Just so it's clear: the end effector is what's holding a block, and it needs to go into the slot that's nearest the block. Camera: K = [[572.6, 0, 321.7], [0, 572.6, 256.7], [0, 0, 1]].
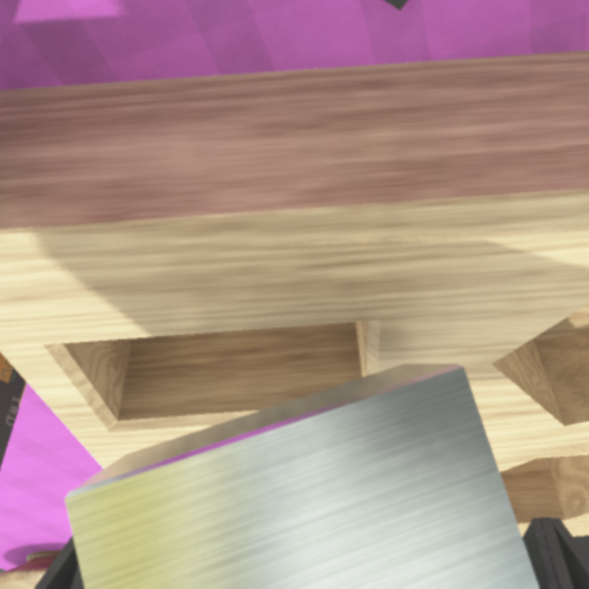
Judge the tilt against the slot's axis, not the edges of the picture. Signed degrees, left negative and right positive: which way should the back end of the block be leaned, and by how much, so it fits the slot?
-17°
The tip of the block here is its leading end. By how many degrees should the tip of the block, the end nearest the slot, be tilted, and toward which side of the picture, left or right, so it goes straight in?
17° to the right
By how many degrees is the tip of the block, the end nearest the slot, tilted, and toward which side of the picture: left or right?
17° to the left
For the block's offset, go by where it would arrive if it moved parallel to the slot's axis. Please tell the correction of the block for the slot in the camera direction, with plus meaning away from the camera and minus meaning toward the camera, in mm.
+20.4 mm
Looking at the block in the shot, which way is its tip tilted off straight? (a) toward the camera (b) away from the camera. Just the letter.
a
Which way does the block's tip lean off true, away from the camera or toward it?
Toward
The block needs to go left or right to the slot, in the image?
Left
